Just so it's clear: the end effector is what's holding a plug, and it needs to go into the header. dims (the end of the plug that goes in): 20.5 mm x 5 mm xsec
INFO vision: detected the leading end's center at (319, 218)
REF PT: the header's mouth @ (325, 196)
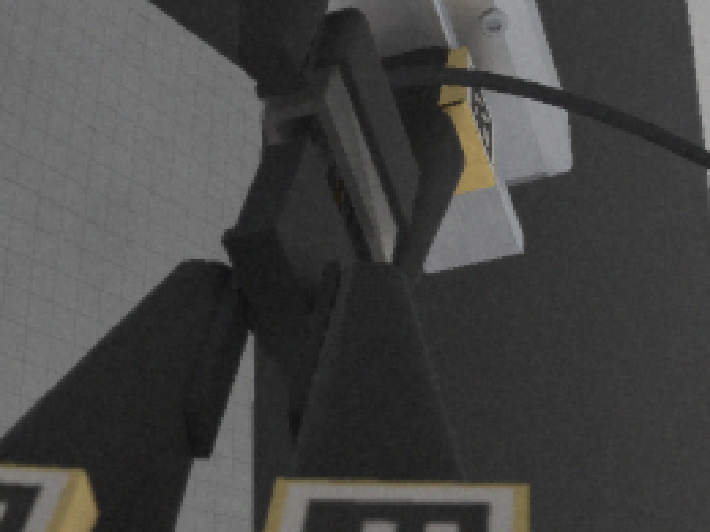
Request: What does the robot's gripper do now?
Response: It's lined up and straight, so guide it straight in.
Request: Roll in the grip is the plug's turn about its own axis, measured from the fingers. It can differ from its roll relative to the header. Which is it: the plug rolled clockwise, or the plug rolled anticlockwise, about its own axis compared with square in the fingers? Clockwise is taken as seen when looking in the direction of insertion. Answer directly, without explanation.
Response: anticlockwise
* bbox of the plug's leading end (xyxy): [267, 133, 370, 297]
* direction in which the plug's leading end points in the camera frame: [-0.01, -0.50, 0.87]
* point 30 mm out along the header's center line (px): (281, 353)
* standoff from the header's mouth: 4.8 mm
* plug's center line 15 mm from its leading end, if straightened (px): (298, 294)
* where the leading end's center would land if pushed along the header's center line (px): (326, 197)
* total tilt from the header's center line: 0 degrees
